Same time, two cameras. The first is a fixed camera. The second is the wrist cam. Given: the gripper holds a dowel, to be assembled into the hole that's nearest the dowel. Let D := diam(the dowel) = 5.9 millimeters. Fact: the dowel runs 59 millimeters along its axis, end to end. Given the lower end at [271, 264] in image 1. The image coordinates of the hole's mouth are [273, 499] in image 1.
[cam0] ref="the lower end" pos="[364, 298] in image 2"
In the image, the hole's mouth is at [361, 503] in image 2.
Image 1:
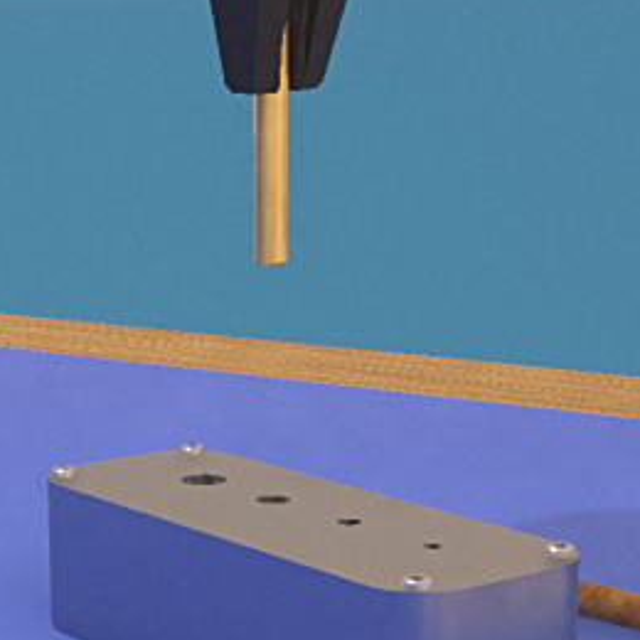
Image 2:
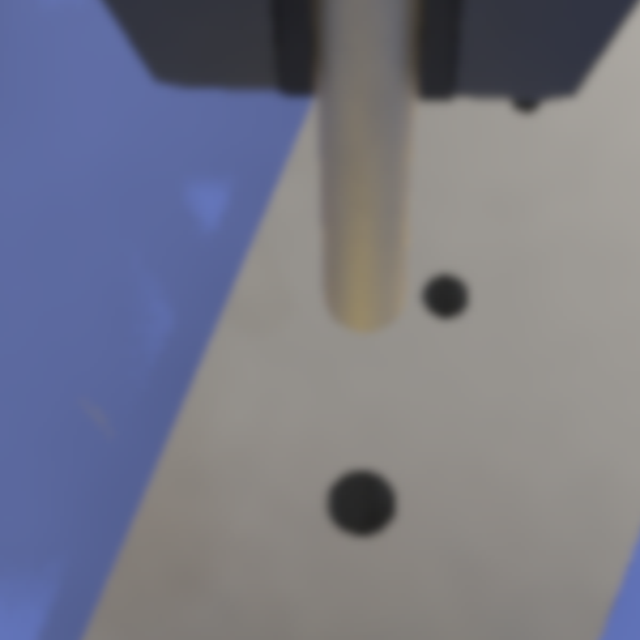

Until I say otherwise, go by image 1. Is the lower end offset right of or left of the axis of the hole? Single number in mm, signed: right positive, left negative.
0

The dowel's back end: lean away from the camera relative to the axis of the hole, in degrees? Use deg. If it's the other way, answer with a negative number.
0.0

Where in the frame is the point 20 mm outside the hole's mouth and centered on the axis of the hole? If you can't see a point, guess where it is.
[272, 393]

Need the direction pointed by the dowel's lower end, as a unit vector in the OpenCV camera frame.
[0.03, 0.97, 0.24]

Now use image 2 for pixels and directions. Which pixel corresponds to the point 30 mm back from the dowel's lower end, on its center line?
[366, 82]

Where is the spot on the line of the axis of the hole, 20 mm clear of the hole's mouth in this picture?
[362, 419]

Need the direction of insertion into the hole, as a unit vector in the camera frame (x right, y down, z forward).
[-0.08, 0.19, 0.98]

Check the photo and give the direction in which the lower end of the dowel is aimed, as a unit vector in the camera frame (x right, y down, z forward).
[-0.08, 0.19, 0.98]

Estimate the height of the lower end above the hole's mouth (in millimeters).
44 mm

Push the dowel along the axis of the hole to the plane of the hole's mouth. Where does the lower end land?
[363, 505]

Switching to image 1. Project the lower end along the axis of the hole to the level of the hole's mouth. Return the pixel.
[272, 499]
